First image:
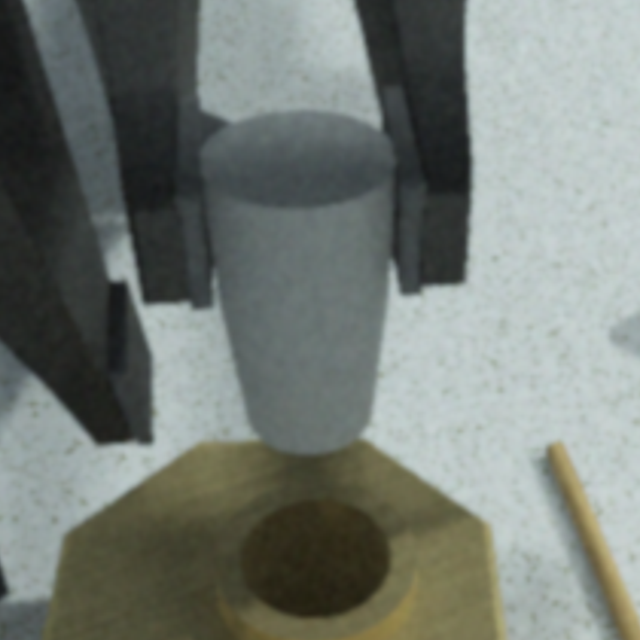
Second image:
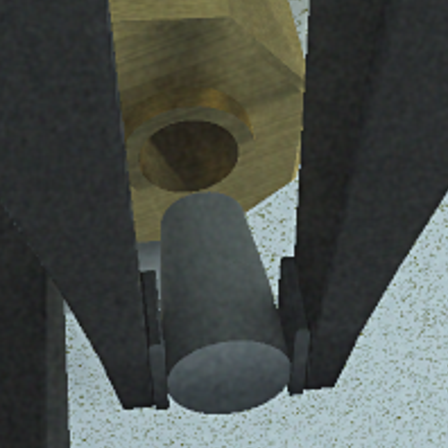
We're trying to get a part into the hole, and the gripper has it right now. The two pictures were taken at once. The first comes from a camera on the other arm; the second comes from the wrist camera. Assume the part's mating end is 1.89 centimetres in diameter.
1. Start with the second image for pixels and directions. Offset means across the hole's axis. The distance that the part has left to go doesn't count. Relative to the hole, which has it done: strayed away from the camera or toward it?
toward

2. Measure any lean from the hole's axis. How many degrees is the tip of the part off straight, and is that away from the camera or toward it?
3°, away from the camera
